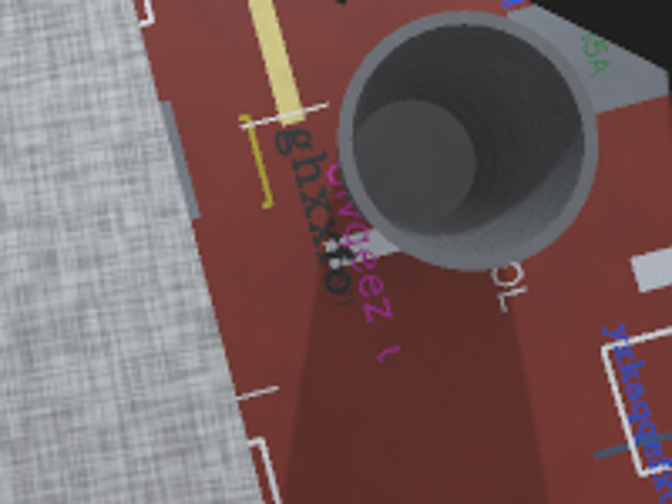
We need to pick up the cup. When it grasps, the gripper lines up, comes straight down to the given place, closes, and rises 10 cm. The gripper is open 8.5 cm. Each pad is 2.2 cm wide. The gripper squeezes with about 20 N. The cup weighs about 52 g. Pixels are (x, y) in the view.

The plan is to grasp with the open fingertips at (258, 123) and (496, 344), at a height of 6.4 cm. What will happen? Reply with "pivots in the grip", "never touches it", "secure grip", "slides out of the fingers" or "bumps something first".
slides out of the fingers
